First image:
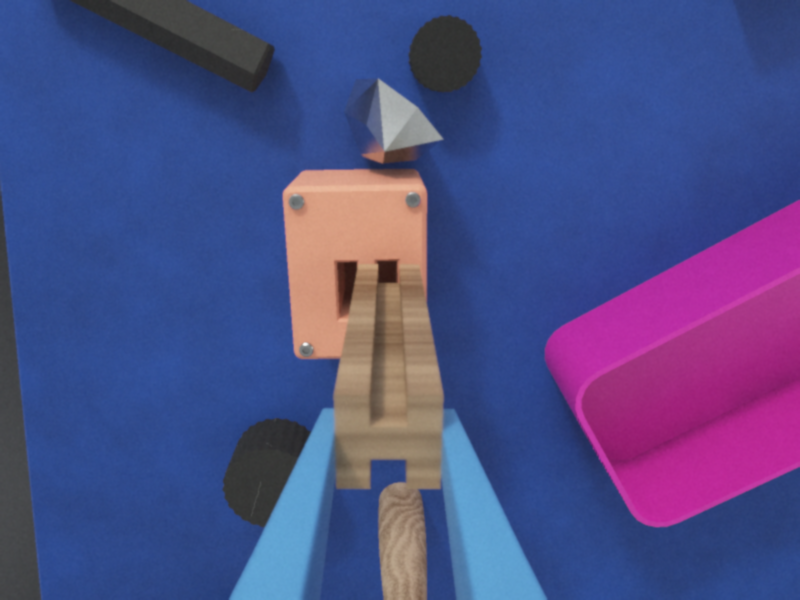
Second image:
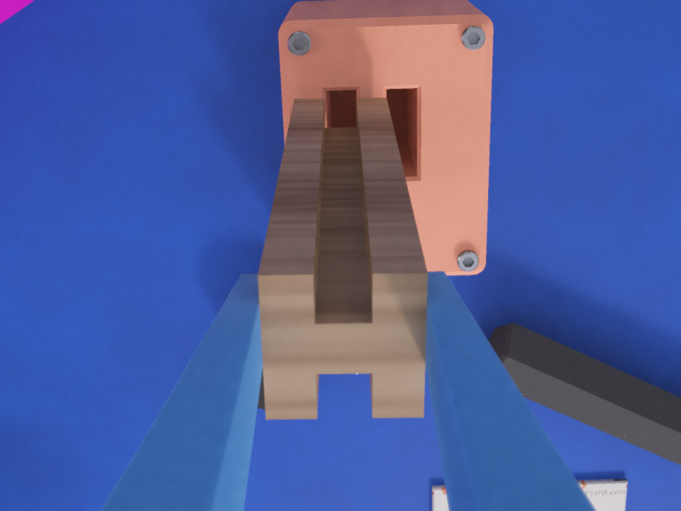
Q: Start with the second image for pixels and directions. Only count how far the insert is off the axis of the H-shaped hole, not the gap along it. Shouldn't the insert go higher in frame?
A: Yes
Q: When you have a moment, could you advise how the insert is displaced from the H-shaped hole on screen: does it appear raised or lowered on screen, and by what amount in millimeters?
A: Lowered, 0.8 mm
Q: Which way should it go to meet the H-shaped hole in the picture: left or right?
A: Right
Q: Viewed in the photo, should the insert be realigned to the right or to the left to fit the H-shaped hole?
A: Right
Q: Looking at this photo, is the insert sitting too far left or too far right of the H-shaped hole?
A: It's sitting too far left.
